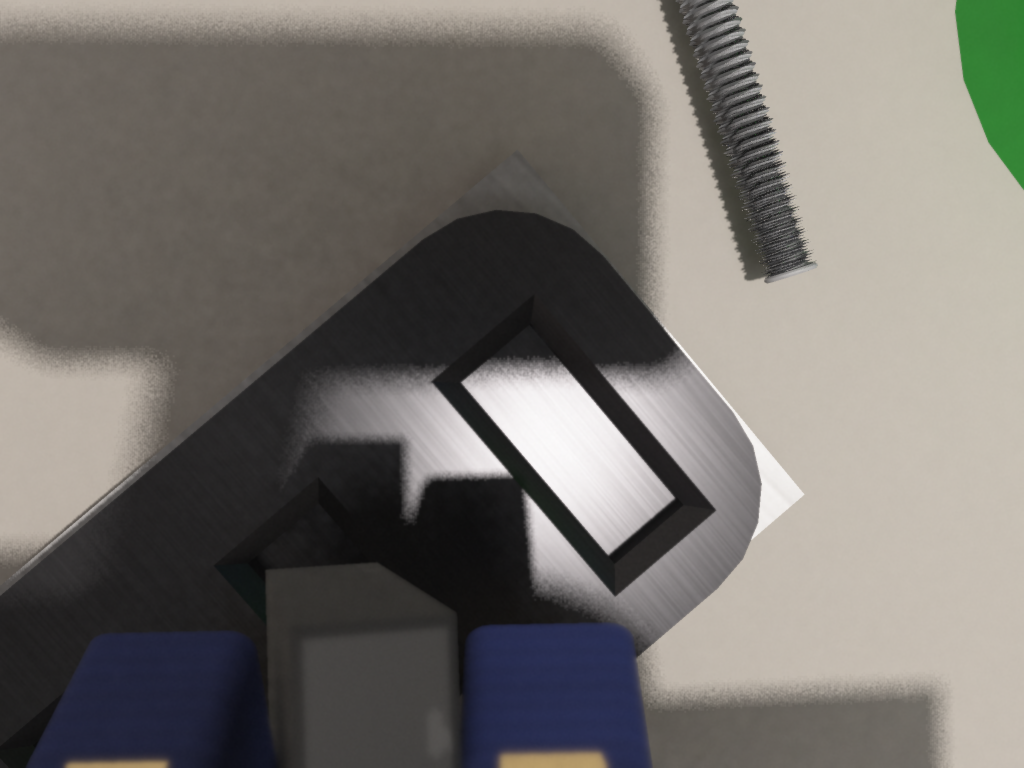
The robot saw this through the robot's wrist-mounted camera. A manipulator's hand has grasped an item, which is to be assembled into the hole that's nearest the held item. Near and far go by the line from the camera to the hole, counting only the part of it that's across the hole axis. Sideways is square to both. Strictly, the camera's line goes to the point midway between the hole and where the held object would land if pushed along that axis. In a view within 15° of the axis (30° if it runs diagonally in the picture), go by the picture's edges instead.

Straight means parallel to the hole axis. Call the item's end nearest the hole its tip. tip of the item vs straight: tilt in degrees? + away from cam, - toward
+10°

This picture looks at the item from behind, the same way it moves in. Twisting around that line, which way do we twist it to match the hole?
Counterclockwise.

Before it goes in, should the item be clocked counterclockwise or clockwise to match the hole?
counterclockwise

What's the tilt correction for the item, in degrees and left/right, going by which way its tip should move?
10° right

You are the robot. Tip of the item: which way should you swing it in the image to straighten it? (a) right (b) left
a
